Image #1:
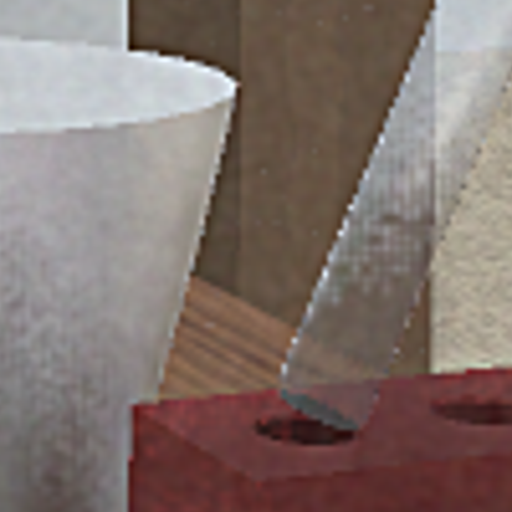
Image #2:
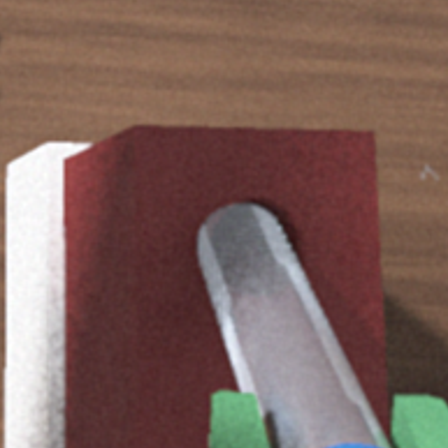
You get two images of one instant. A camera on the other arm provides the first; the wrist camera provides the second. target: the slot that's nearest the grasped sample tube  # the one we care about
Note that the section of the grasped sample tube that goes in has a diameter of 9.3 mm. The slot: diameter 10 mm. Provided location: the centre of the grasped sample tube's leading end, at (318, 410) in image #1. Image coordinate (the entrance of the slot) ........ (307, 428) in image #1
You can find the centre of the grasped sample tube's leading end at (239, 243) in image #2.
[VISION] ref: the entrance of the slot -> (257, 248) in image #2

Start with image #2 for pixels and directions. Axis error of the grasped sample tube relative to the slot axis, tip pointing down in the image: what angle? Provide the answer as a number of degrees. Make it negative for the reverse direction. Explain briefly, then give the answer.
Tip at (239, 243)
50 mm back along its center line: (319, 439)
If it were straight, that would be at (421, 215)
The difference has a component of 207.8 px down in the image
At about 13.28 px/mm, that's 207.8 / 13.28 = 15.6 mm
Its rear end leans asin(15.6 / 50) = 18° that way, so its tip points up in the image
Answer: -18
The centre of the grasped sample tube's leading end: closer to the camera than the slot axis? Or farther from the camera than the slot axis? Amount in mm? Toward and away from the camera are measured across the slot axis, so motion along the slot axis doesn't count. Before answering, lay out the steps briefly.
Image #2: tip at (239, 243), slot at (257, 248)
Image #1: tip at (318, 410), slot at (307, 428)
Let g be the gap along the axis, d the offset away from image #2's camera, and s the offset downward in image #2
s ≈ -0.7 mm
In image #2 it looks -1.7 mm out along the axis: 0.29 g + 0.96 d + 0.01 s = -1.7
In image #1 it looks 1.8 mm out along the axis: 0.96 g + 0.22 d + 0.17 s = 1.8
Solving: g = 2.6 mm, d = -2.5 mm
Answer: Closer, 2.5 mm
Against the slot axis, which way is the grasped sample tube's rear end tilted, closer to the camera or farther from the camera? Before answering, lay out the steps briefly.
Tip at (239, 243)
50 mm back along its center line: (319, 439)
If it were straight, that would be at (421, 215)
The difference has a component of 125.1 px closer to the camera
At about 12.19 px/mm, that's 125.1 / 12.19 = 10.3 mm
Its rear end leans asin(10.3 / 50) = 12° that way, so its tip points farther from the camera
Answer: Closer
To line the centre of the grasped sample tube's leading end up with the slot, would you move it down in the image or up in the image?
Down
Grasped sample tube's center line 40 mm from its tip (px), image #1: (476, 35)
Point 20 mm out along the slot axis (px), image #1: (309, 228)
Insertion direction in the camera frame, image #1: [0.00, 1.00, 0.02]
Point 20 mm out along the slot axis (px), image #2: (318, 239)
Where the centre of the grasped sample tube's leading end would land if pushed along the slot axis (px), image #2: (233, 245)
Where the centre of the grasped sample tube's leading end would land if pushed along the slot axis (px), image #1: (317, 436)
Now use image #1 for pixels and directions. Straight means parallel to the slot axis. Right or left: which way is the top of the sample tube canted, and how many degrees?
Right, 22 degrees
